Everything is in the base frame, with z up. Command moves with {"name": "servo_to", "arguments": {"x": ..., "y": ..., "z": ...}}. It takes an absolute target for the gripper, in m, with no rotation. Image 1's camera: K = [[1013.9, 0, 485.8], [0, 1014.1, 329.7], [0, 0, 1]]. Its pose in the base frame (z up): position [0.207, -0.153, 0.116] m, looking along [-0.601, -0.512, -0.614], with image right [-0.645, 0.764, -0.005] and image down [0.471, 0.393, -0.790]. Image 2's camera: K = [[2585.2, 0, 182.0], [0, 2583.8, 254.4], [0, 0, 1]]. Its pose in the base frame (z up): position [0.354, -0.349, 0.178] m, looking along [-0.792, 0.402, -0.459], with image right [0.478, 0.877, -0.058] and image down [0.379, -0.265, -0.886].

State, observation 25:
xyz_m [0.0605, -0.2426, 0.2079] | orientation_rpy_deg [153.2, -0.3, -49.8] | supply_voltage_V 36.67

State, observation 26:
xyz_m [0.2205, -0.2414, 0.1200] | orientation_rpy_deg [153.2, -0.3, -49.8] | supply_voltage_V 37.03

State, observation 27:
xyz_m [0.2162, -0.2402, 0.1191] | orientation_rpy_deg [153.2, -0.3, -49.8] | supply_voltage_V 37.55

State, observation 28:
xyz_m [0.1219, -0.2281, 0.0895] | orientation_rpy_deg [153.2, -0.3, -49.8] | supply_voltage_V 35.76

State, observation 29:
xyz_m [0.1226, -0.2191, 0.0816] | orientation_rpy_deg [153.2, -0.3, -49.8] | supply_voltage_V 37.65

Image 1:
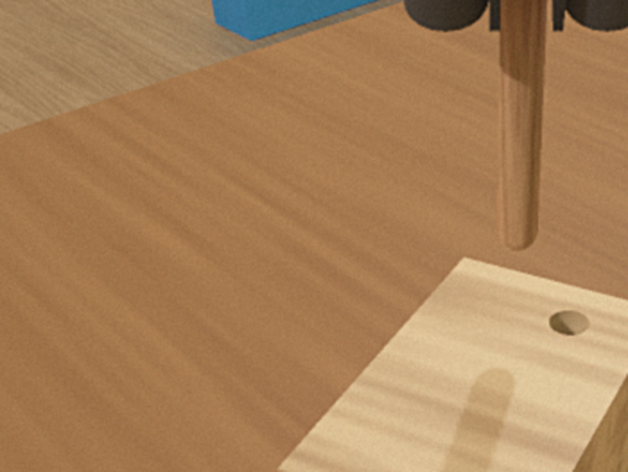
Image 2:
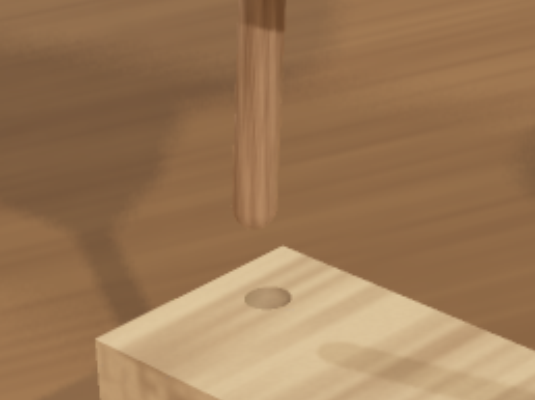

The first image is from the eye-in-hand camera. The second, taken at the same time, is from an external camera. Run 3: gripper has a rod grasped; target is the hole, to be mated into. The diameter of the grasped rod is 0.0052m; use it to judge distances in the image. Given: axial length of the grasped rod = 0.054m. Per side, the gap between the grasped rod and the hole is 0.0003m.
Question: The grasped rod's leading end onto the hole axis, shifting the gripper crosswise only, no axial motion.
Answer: {"name": "servo_to", "arguments": {"x": 0.1166, "y": -0.2143, "z": 0.0816}}
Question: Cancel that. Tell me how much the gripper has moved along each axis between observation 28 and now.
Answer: [0.0007, 0.0090, -0.0079]
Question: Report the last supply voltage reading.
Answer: 37.65 V
